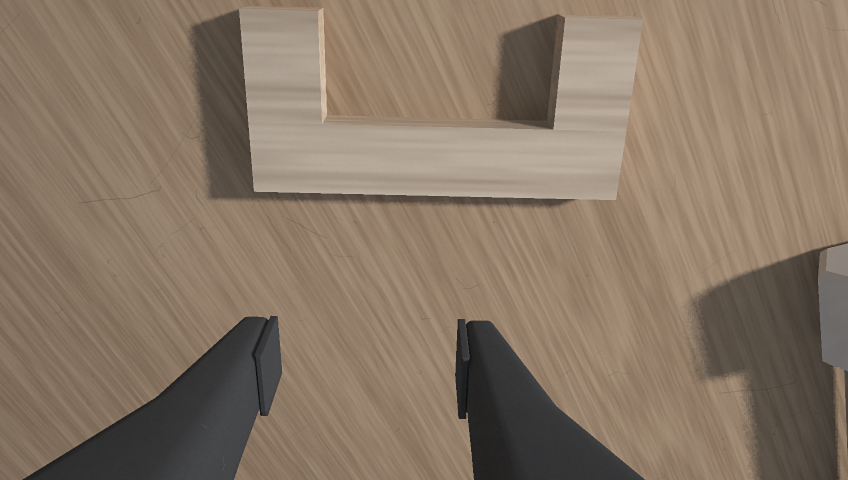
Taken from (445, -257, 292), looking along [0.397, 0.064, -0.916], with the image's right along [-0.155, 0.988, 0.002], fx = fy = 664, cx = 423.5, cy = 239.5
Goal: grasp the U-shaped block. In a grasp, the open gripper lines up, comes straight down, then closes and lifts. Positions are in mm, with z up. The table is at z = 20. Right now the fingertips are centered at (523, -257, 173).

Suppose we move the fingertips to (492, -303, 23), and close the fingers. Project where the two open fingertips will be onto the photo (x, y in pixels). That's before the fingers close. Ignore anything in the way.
(241, 55) and (335, 57)

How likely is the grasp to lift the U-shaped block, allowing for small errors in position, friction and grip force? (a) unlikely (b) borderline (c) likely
c
